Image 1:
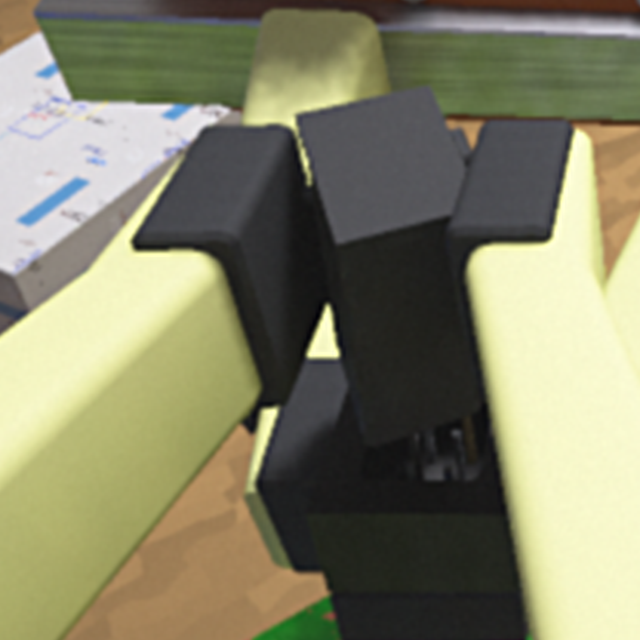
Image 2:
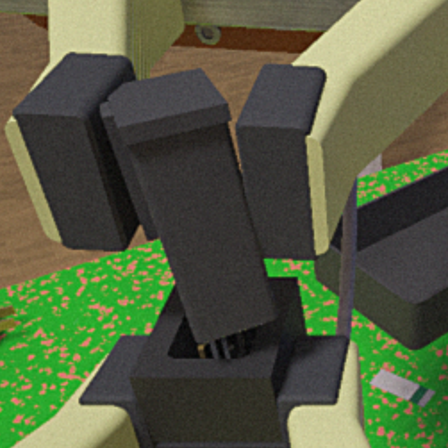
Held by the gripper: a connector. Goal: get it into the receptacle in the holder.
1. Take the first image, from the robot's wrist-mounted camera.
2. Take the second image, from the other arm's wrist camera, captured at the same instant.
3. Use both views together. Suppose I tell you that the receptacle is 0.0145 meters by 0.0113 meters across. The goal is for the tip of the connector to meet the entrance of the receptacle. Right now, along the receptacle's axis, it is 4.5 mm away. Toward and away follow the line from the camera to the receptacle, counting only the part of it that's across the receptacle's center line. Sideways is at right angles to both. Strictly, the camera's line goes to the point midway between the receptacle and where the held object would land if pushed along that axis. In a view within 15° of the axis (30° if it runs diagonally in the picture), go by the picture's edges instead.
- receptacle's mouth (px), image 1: [434, 417]
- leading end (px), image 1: [407, 373]
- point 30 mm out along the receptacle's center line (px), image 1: [396, 191]
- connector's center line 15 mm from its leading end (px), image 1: [397, 273]
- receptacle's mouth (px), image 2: [220, 323]
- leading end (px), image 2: [228, 306]
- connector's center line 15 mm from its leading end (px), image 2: [198, 208]
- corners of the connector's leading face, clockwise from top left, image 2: [179, 293], [255, 270], [281, 319], [197, 347]
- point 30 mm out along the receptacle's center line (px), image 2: [168, 128]
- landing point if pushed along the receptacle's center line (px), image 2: [234, 330]
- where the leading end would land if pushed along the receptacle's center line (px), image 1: [412, 403]
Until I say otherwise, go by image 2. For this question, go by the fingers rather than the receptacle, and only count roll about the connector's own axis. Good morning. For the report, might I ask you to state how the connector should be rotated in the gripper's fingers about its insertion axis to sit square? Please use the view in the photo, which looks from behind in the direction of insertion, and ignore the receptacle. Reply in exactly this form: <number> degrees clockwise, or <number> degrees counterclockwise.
26 degrees clockwise
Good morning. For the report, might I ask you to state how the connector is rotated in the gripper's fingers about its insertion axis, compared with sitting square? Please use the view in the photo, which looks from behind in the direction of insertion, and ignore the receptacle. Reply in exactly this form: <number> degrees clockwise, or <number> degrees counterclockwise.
26 degrees counterclockwise
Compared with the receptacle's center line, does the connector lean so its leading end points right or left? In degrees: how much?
2 degrees right
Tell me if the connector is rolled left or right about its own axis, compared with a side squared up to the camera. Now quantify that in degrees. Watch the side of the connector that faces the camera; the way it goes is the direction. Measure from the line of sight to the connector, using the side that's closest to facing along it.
3 degrees right
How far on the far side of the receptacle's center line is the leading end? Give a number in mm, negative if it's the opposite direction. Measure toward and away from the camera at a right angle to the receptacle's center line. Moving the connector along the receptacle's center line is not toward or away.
-2.5
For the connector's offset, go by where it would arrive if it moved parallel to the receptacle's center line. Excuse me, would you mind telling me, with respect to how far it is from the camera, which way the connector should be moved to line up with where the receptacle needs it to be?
Farther from the camera
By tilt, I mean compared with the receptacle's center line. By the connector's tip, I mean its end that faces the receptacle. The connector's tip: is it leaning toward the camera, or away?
toward
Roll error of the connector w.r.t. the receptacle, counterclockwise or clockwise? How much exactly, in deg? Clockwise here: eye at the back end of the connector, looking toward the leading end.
27 degrees counterclockwise
